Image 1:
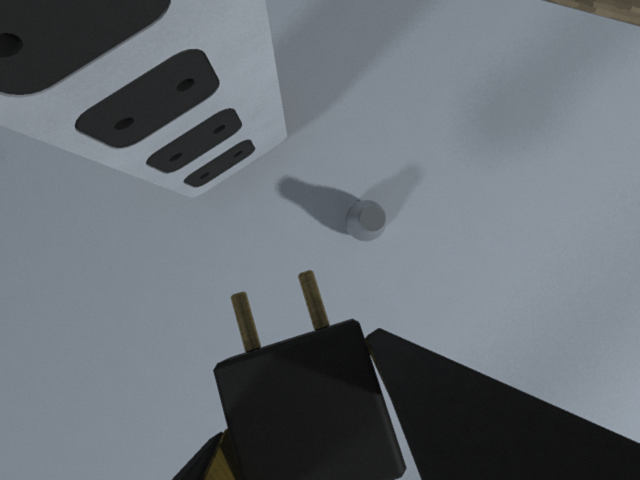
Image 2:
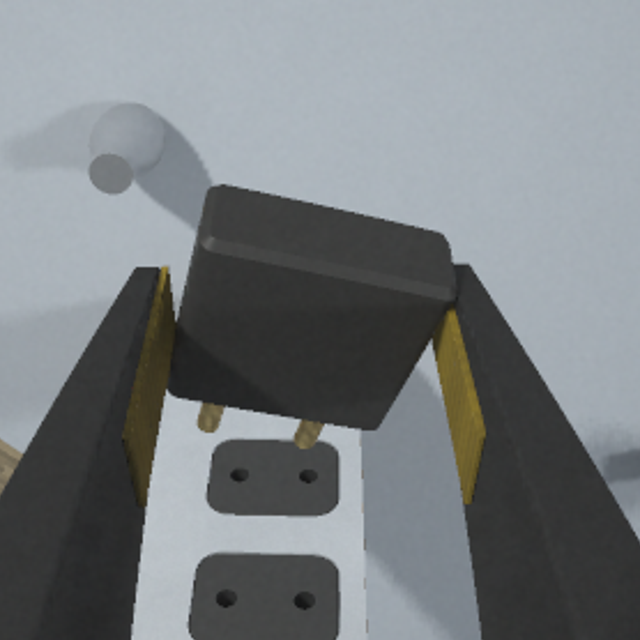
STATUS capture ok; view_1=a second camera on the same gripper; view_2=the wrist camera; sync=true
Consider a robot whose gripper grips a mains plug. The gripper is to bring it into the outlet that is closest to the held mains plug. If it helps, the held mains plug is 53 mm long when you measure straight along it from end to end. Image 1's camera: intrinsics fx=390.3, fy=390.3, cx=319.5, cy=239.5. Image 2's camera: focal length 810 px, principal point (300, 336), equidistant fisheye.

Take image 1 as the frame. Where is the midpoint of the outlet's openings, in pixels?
(155, 104)
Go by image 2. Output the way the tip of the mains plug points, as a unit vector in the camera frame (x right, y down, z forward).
[-0.26, 0.63, 0.73]
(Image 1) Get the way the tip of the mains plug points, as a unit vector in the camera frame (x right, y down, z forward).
[-0.30, -0.94, 0.17]
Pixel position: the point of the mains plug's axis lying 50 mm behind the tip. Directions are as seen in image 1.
(327, 476)
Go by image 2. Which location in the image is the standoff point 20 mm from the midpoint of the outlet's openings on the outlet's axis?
(261, 550)
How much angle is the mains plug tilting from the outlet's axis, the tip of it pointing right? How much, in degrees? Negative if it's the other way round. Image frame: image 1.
17
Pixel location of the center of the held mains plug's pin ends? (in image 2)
(255, 433)
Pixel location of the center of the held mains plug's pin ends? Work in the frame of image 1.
(271, 282)
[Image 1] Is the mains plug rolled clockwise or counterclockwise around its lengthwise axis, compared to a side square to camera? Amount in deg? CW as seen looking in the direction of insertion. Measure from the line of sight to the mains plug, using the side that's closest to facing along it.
counterclockwise, 10 degrees
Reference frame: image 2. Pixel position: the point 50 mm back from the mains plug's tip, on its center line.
(329, 247)
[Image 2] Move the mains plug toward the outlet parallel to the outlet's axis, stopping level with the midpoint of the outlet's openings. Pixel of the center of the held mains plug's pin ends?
(267, 596)
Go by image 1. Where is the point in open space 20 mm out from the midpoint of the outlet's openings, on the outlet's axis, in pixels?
(197, 167)
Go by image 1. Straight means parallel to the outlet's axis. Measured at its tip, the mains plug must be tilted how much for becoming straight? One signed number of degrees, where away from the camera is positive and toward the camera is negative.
-9°
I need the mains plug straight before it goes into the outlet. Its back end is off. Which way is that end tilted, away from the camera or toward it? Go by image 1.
Toward the camera.
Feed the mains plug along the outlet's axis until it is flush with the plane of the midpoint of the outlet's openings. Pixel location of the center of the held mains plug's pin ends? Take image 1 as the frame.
(154, 106)
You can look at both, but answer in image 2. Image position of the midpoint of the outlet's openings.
(265, 599)
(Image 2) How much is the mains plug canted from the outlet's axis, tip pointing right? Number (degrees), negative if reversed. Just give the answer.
-14
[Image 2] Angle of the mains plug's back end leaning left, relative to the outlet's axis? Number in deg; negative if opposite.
-14
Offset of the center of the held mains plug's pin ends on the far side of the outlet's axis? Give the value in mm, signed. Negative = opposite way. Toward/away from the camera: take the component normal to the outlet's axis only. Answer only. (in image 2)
1
